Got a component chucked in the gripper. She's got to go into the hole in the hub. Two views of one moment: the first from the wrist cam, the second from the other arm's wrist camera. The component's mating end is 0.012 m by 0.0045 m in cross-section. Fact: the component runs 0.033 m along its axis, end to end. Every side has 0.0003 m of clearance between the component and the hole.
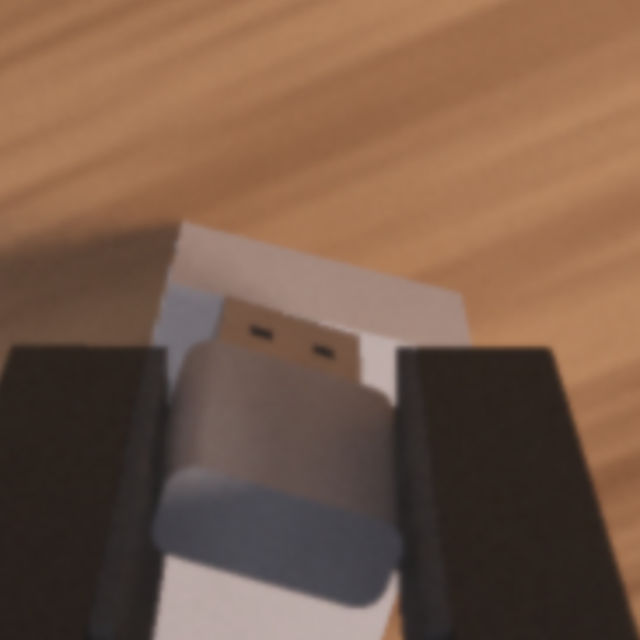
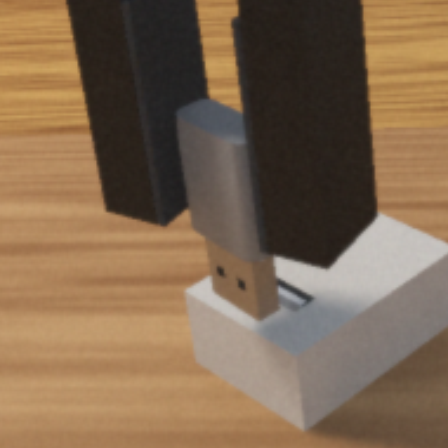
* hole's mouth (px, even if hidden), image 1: [302, 425]
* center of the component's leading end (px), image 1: [285, 337]
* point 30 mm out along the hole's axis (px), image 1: [300, 613]
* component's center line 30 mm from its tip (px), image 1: [278, 519]
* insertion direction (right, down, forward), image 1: [0.01, -0.32, 0.95]
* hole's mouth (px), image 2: [279, 291]
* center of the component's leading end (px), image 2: [246, 301]
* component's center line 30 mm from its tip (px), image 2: [224, 135]
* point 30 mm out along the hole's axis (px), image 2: [261, 135]
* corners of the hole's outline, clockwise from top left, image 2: [244, 284], [266, 271], [316, 298], [294, 312]
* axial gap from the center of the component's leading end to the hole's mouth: 5.9 mm
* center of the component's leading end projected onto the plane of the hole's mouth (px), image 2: [250, 331]
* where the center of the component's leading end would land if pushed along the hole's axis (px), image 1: [286, 309]
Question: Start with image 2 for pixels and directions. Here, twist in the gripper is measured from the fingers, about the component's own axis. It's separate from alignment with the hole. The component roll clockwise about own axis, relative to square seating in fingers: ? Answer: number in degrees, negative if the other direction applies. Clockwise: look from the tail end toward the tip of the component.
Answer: +18
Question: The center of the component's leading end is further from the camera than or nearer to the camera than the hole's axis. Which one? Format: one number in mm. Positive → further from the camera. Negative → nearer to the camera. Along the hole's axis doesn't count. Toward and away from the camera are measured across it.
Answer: -9.9
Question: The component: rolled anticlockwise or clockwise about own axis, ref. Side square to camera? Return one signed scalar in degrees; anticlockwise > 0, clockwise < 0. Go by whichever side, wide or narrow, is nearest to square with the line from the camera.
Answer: +34
